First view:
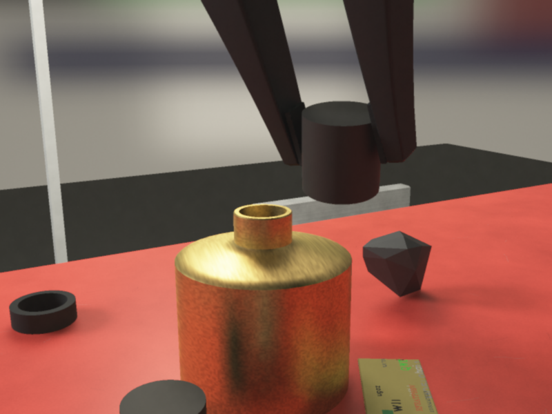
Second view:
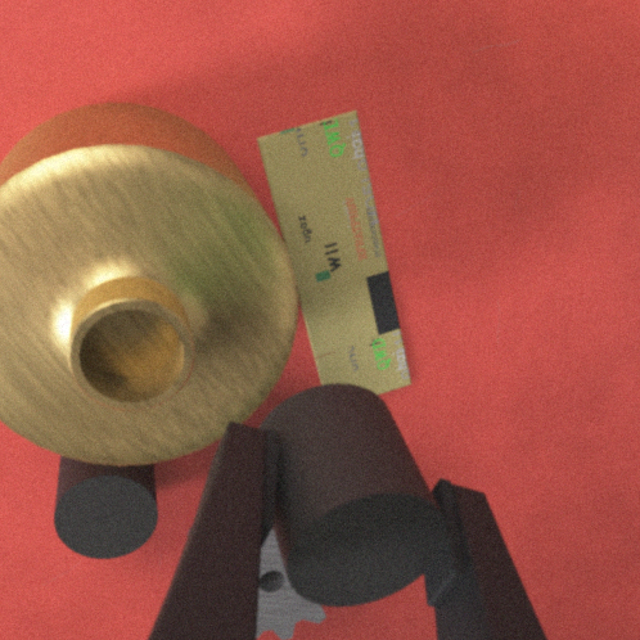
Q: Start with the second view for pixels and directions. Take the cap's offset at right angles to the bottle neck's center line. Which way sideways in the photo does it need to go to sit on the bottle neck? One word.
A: left

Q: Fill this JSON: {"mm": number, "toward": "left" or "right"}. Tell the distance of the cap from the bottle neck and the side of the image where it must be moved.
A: {"mm": 30.8, "toward": "left"}

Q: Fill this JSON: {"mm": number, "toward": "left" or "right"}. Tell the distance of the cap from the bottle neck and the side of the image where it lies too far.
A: {"mm": 30.8, "toward": "right"}

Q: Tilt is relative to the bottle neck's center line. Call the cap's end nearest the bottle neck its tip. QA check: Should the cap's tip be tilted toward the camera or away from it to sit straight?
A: The tip should be tilted 12° away from the camera.

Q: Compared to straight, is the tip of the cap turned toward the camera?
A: Yes

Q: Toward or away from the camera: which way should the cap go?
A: Toward the camera

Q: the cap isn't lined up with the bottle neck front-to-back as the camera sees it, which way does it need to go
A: forward, toward the camera

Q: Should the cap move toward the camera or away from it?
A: toward
